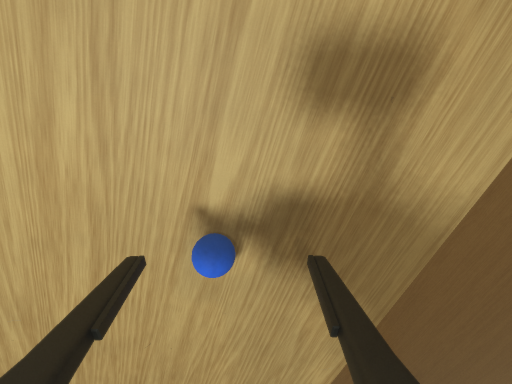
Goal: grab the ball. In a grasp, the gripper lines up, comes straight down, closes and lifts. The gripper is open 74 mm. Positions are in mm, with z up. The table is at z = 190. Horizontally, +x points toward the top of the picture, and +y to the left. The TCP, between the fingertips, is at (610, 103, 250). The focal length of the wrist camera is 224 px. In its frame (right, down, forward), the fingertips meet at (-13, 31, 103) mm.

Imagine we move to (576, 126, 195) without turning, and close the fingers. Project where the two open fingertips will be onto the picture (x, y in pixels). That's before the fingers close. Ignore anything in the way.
(155, 244) and (255, 244)

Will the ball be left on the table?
No.

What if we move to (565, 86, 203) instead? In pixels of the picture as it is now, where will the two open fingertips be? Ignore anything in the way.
(208, 262) and (308, 262)

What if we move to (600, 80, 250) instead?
(197, 274) and (351, 273)

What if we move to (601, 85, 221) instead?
(199, 237) and (323, 237)

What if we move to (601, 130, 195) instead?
(141, 215) and (248, 215)
